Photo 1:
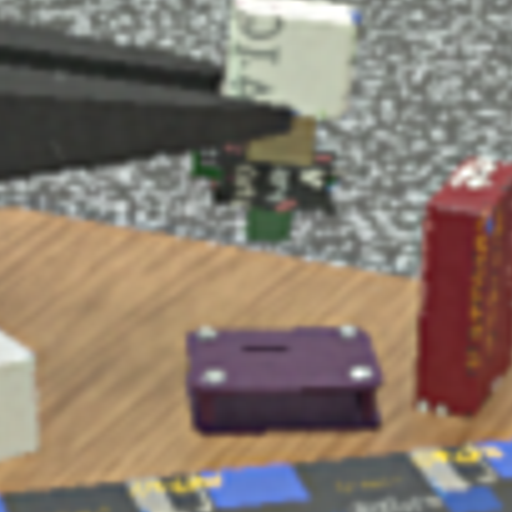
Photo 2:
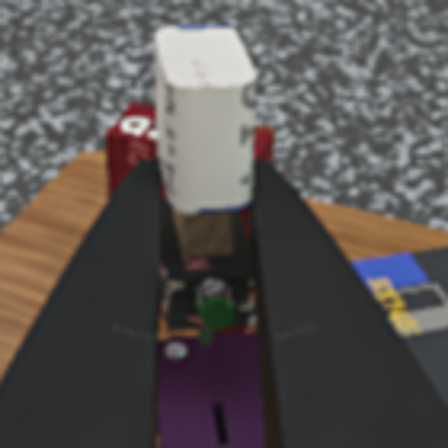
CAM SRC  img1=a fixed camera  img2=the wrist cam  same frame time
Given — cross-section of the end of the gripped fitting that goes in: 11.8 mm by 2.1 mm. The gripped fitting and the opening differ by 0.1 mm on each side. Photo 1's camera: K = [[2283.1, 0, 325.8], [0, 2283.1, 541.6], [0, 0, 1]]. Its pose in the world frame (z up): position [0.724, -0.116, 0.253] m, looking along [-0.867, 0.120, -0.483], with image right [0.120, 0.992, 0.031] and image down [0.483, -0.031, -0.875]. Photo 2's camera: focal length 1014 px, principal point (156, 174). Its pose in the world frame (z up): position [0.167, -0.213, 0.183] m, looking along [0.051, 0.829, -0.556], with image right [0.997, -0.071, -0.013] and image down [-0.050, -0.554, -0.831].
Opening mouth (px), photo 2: (220, 423)
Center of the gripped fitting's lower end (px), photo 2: (202, 327)
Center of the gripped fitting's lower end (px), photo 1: (266, 240)
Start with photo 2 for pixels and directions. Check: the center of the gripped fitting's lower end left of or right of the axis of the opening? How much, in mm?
Left, 4.3 mm
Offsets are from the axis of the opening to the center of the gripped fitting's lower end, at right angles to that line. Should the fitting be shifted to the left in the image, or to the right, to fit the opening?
It should be shifted to the right.
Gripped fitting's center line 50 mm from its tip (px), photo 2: (202, 103)
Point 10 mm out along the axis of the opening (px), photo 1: (265, 313)
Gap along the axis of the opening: 28.0 mm
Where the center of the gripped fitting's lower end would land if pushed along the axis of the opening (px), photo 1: (264, 342)
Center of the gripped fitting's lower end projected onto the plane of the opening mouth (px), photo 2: (200, 422)
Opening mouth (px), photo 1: (264, 349)
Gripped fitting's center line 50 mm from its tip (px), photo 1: (292, 47)
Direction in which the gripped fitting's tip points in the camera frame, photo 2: [0.02, 0.89, 0.46]
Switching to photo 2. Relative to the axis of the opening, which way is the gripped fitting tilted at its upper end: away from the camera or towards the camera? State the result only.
Away
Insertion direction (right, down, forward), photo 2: [0.01, 0.83, 0.56]
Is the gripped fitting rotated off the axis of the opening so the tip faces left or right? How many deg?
Right, 1°
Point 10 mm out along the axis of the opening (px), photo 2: (221, 390)
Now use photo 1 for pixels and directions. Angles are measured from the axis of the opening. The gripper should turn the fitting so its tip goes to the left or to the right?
So the tip goes to the right.
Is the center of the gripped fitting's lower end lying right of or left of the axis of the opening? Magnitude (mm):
0.0 mm
